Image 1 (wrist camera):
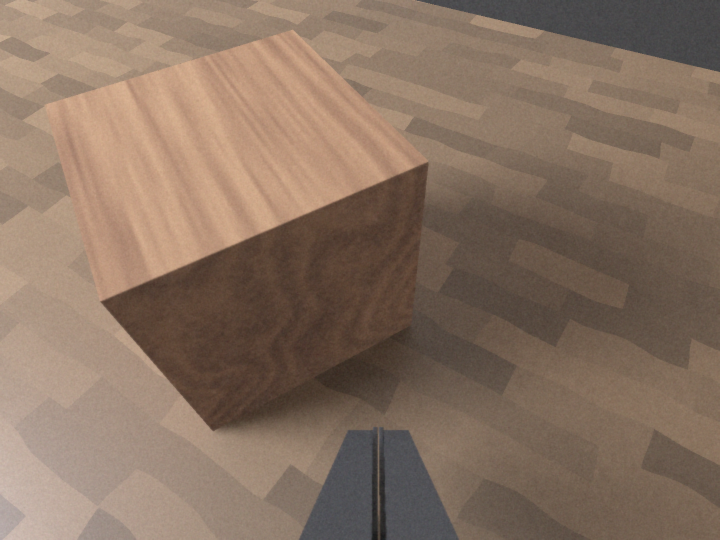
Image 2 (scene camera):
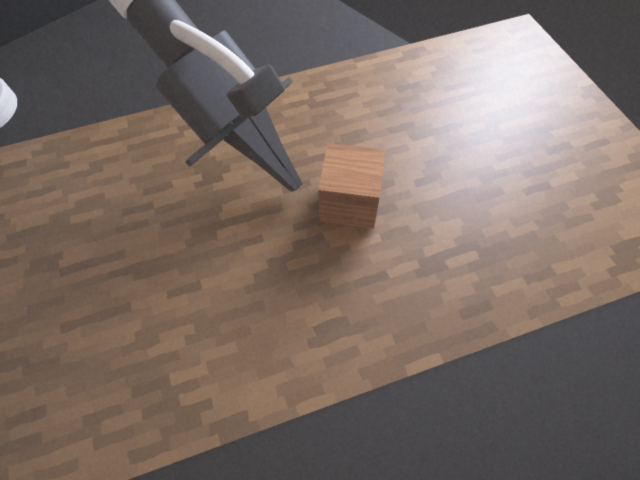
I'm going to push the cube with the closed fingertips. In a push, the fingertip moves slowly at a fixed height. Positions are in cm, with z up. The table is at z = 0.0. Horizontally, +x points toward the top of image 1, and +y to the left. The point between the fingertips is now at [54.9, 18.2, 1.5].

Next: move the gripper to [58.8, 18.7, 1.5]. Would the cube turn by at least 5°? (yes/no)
yes

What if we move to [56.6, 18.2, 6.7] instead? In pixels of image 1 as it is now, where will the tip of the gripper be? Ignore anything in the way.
[374, 185]

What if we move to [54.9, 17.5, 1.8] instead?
[415, 449]
